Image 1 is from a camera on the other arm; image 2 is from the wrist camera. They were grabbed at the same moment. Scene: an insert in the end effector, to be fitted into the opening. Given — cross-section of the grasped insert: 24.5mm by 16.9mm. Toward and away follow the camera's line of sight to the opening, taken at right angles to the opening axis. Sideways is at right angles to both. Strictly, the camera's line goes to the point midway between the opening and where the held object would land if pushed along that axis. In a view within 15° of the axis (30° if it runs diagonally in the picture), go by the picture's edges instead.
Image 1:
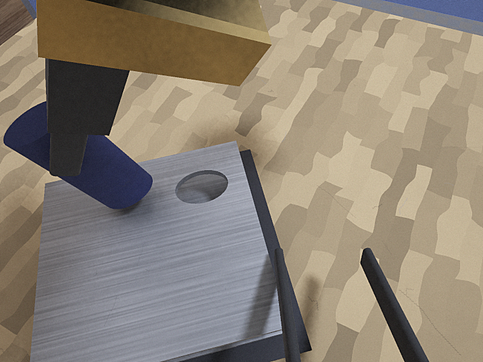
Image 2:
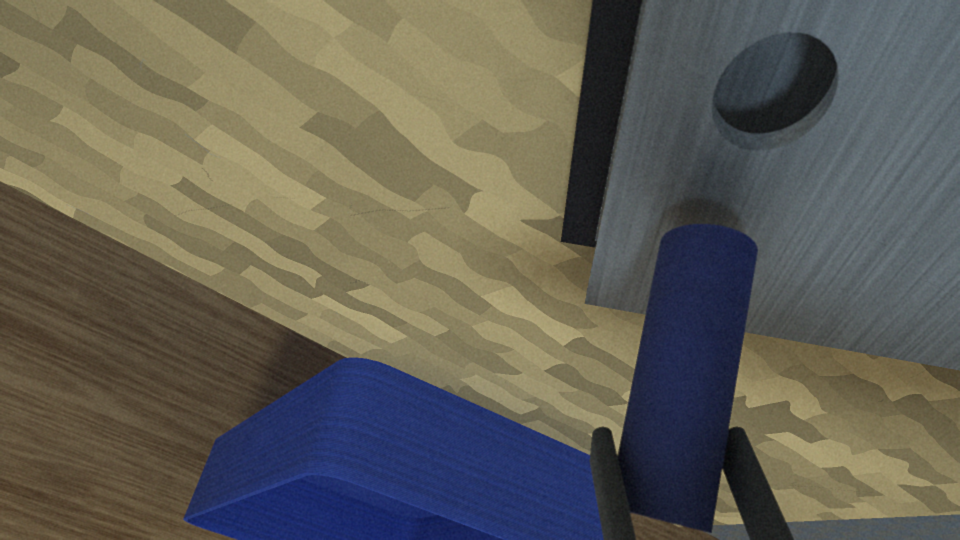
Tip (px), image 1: (128, 190)
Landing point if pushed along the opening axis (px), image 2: (709, 214)
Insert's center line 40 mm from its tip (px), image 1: (55, 137)
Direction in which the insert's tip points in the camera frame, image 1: [0.32, 0.46, 0.82]
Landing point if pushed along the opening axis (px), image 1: (134, 198)

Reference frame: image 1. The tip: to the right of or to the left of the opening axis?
Left

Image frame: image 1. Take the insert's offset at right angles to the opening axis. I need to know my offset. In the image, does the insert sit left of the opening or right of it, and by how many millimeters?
Left of it, 29.3 mm
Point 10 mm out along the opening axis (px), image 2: (771, 146)

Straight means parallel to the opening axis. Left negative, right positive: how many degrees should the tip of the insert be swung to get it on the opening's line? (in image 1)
-13.9°

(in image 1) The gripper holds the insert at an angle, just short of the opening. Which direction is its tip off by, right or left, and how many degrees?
Right, 13.9 degrees
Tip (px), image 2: (707, 248)
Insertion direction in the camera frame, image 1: [0.06, 0.50, 0.86]
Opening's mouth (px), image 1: (201, 186)
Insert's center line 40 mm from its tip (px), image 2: (667, 468)
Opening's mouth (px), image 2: (772, 96)
